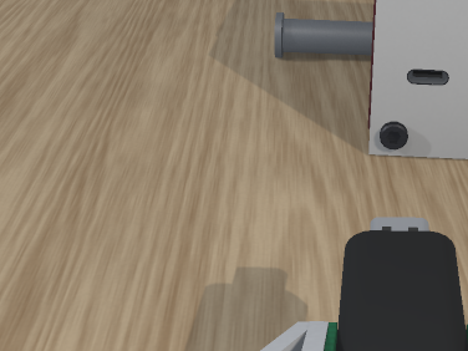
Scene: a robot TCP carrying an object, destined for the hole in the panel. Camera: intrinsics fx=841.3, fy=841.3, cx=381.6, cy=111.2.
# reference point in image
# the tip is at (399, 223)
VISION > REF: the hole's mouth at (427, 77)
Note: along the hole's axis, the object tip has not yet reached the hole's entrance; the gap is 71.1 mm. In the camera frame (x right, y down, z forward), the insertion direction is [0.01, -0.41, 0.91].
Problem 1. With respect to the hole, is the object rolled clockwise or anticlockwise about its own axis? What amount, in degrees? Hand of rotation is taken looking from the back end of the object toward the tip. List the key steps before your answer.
Across its tip, its midline runs from (370, 223) to (428, 224)
Matched to the hole, that would run from (370, 222) to (428, 225)
So it's rolled about 2° anticlockwise
Answer: 2 deg anticlockwise
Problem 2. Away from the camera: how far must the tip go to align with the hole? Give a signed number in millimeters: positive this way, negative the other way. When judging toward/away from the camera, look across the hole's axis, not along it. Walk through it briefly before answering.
Tip at (399, 223), hole at (427, 77)
Gap along the axis ≈ 71.1 mm
Pushed straight in, it lands at (395, 51)
Its miss has a component of 28.2 px nearer to the camera
Scale that way ≈ 4.24 px/mm
Offset = 28.2 / 4.24 = 6.7 mm
Answer: 6.7
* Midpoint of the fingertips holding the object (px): (401, 341)
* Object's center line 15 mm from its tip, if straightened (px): (400, 287)
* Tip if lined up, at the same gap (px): (448, 260)
